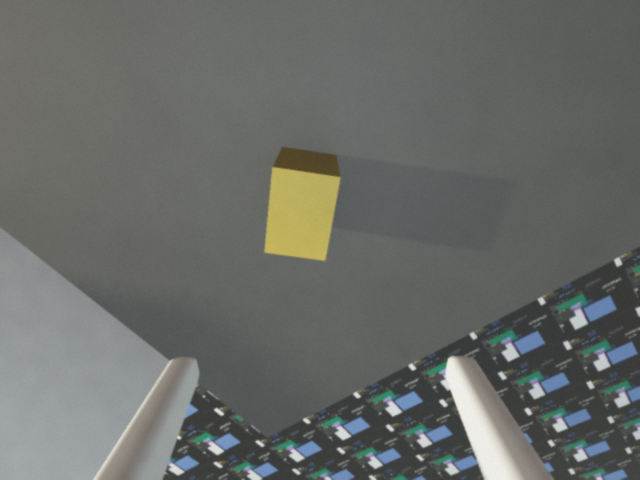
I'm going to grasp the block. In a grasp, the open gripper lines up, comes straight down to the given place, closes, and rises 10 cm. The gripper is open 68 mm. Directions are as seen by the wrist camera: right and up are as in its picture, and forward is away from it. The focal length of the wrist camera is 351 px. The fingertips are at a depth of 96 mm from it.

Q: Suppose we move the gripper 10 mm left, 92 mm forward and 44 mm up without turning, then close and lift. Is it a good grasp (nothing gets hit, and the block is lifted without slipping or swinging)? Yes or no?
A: No
